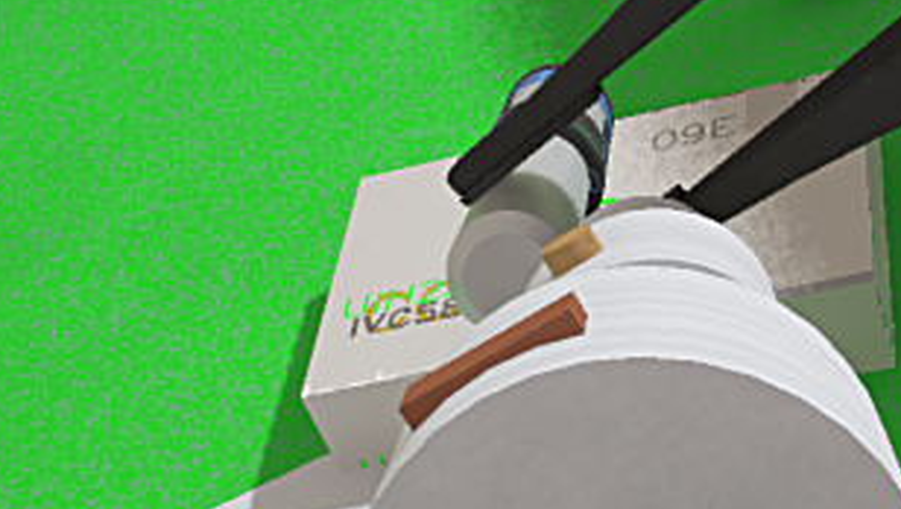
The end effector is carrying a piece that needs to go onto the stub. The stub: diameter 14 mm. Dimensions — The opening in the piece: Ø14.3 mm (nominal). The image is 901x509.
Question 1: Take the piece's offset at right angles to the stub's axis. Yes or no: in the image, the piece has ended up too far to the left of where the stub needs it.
No

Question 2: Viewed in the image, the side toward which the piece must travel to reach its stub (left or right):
Left

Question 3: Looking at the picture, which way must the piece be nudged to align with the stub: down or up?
Up

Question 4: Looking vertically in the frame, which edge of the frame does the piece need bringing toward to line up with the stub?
The top edge
